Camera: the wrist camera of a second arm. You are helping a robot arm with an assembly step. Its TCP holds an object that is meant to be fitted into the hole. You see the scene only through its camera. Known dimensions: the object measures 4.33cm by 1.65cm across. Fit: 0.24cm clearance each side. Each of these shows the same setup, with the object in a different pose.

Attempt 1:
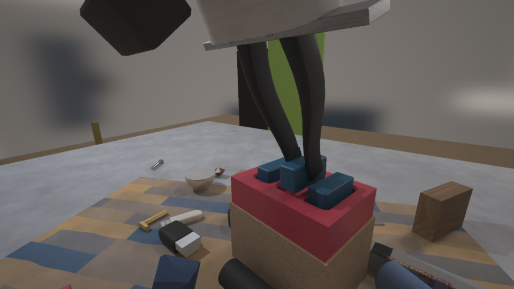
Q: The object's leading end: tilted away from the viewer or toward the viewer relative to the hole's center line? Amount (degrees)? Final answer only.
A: toward, 1°

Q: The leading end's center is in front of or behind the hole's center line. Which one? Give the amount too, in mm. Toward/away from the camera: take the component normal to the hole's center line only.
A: in front, 8.7 mm

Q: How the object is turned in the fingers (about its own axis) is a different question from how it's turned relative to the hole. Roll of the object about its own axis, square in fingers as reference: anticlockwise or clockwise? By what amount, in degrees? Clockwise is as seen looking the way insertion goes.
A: clockwise, 1°

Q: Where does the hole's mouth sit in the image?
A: (302, 181)

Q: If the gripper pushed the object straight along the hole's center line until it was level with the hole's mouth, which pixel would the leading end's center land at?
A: (303, 186)

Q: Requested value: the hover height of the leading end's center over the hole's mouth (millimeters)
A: 3.3 mm

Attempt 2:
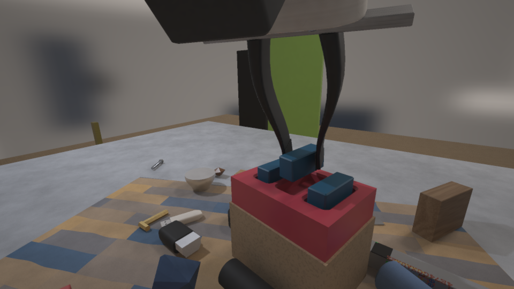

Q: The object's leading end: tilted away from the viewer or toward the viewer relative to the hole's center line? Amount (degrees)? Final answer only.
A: away, 3°

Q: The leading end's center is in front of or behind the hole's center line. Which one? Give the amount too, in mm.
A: behind, 7.0 mm

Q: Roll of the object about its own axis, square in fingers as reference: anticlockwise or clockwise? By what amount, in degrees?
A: clockwise, 25°

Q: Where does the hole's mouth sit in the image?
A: (302, 181)

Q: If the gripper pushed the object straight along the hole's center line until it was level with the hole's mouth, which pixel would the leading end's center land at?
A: (302, 178)

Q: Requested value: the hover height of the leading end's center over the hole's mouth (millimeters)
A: 6.4 mm
